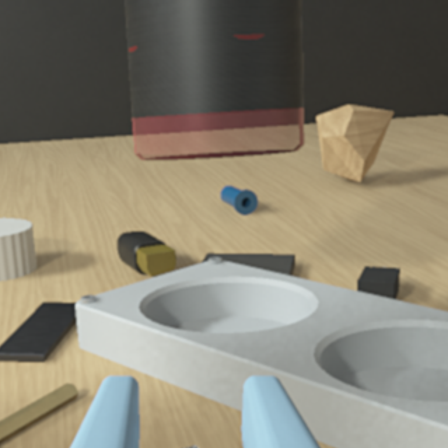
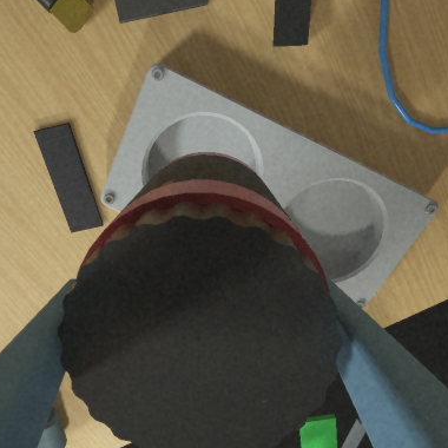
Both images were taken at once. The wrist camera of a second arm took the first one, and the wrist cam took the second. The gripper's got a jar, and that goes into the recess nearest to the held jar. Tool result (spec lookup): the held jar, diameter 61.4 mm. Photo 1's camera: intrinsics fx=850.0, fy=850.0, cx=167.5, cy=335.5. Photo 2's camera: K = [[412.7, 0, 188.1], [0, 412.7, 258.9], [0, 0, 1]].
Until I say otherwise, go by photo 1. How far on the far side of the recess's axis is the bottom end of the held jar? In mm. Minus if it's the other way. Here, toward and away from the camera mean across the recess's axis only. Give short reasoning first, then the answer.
Photo 1: leading end at [219, 154], recess at [227, 302]
Photo 2: leading end at [206, 220], recess at [202, 176]
Let g be the gap along the axis, d the offset away from photo 1's camera, and s the offset to the right in photo 1
s ≈ -2.0 mm
In photo 1 it looks 53.7 mm out along the axis: 0.95 g + 0.31 d = 53.7
In photo 2 it looks 19.9 mm out along the axis: 0.24 g - 0.95 d - 0.19 s = 19.9
Solving: g = 58.4 mm, d = -5.8 mm
=> -5.8

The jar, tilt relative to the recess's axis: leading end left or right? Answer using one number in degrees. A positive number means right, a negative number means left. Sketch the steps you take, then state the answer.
Leading end at [219, 154]
50 mm back along its center line: [213, 9]
If it were straight, that would be at [215, 8]
The difference has a component of 2.9 px left
At about 2.88 px/mm, that's 2.9 / 2.88 = 1.0 mm
Its back end leans asin(1.0 / 50) = 1° that way, so its leading end points right
=> 1

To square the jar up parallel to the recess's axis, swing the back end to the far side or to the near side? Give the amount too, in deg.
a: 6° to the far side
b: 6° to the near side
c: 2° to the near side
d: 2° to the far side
b
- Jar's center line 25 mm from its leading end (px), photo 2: [205, 236]
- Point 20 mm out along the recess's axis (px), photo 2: [203, 185]
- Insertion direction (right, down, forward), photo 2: [0.00, -0.43, 0.90]
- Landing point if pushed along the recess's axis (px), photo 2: [202, 186]
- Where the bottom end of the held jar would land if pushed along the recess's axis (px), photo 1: [222, 306]

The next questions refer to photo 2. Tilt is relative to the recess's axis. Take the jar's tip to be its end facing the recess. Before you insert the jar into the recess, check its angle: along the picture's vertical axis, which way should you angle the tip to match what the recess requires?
Up

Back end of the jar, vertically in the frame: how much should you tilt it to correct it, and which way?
6°, down
